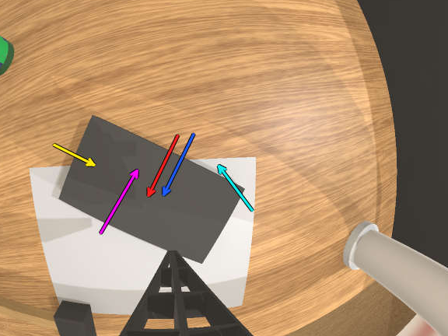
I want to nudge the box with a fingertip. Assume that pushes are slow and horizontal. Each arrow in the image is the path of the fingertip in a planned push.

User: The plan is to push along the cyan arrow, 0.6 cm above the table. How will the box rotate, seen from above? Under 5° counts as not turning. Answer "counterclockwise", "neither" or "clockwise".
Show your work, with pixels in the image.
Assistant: The push goes from (252, 210) to (219, 166).
In the image, it goes mostly up.
The center of mass is at (150, 192).
The push's line passes right of the center of mass.
Pushing up, right of the center of mass, turns it counterclockwise.
Answer: counterclockwise
